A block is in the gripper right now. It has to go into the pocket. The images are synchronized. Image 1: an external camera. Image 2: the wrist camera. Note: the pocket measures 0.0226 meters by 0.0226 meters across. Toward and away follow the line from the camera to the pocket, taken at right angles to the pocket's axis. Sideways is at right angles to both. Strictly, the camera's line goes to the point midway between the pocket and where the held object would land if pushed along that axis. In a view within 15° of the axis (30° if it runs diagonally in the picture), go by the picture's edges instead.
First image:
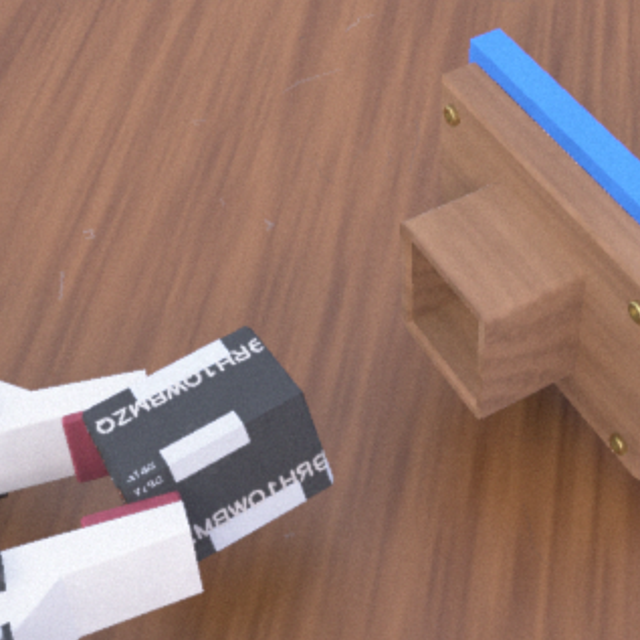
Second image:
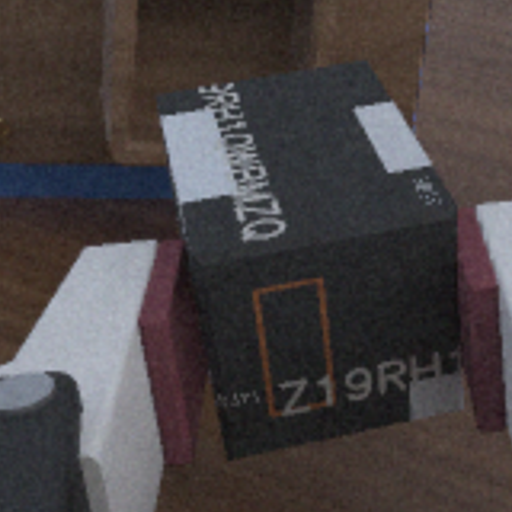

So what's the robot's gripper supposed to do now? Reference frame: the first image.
Swing the block's tail end 4° toward the top of the picture and 4° nearer to the camera, pivoting on its leading end. Turn it 12° clockwise, as seen from its tail end. Move the block 1.9 mm toward the top of the picture and 0.7 mm nearer to the camera. Then guide it straight in.

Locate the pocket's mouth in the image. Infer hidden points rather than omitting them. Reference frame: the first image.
(440, 321)

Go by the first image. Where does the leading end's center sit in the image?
(292, 402)

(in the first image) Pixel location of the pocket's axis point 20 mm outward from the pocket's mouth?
(342, 367)

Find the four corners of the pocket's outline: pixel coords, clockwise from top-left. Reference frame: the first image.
(407, 238), (475, 320), (473, 403), (409, 322)

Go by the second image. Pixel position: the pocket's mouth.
(223, 64)

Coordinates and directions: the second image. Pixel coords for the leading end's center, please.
(272, 167)

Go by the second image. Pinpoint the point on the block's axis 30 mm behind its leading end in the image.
(334, 329)

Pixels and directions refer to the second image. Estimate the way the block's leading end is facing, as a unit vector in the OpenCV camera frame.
[-0.23, -0.49, 0.84]

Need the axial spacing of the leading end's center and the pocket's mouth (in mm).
30.5 mm

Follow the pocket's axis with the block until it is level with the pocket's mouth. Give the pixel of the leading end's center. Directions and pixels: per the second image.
(230, 77)

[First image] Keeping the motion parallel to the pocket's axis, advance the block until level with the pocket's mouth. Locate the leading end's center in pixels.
(443, 332)
